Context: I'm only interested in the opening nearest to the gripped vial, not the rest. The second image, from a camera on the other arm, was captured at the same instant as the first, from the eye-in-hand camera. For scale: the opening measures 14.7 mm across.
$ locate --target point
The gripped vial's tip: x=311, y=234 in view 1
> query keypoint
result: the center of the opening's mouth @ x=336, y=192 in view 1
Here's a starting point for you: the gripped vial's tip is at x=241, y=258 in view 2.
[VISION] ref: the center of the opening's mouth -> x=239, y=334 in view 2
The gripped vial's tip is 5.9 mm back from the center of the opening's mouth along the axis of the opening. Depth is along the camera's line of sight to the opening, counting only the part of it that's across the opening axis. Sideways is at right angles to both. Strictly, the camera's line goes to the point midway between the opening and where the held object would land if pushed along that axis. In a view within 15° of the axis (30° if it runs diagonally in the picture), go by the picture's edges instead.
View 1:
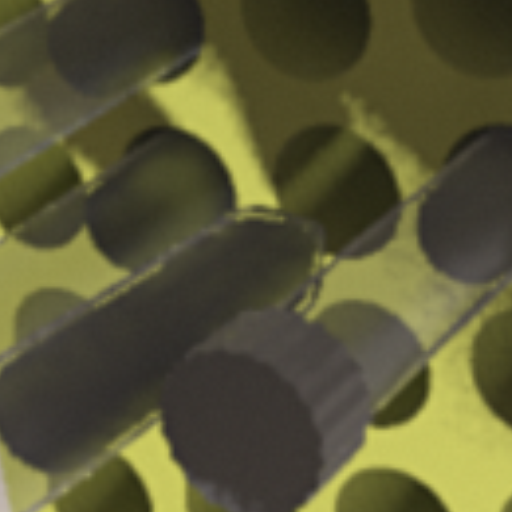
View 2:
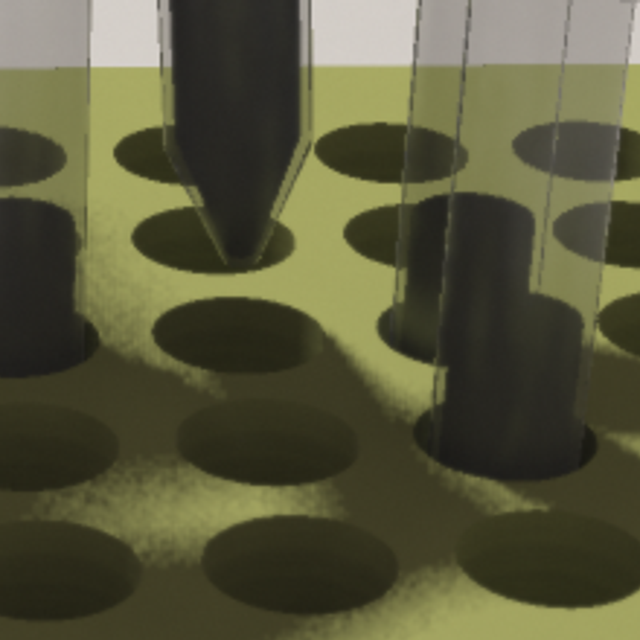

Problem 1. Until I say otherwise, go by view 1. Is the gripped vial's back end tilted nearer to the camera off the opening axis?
Yes
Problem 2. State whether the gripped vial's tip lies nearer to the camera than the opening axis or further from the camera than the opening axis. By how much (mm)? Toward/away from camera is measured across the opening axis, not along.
1.4 mm further
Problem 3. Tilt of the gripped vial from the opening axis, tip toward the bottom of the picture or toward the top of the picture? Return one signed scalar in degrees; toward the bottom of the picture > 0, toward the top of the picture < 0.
2
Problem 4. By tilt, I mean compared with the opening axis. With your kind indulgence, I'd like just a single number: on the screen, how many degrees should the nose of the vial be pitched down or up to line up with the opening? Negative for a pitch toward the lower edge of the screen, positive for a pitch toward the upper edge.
+2°
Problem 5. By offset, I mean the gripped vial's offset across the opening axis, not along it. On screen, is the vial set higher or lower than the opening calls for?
lower
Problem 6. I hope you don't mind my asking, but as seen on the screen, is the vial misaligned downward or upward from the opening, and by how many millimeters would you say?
Downward, 1.8 mm
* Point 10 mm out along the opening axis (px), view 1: x=289, y=228
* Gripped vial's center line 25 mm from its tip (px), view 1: x=199, y=310
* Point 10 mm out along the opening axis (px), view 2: x=244, y=224
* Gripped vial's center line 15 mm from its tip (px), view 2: x=236, y=96
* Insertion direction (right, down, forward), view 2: [-0.03, 0.83, 0.56]
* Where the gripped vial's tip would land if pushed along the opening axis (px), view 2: x=237, y=322
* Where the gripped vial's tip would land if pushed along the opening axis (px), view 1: x=338, y=213
